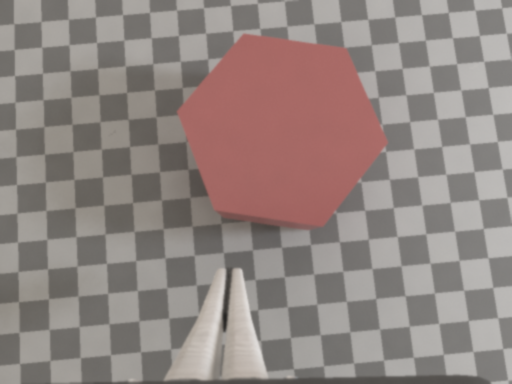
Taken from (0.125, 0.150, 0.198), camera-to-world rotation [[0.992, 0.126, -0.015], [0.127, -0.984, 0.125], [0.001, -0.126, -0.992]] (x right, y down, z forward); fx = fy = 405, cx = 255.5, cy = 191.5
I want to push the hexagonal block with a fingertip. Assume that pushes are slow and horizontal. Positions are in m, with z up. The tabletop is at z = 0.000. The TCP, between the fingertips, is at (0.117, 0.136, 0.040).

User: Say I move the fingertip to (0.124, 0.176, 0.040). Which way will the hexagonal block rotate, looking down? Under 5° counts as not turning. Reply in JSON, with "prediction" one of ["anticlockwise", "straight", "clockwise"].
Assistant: {"prediction": "straight"}
